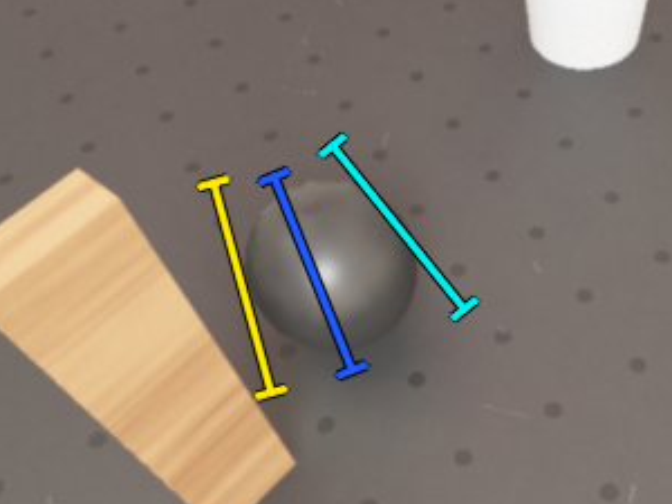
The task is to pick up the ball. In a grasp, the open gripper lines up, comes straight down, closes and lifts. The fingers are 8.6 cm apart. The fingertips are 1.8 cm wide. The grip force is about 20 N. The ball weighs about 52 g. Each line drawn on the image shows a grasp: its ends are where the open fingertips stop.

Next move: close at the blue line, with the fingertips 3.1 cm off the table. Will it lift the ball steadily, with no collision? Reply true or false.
true
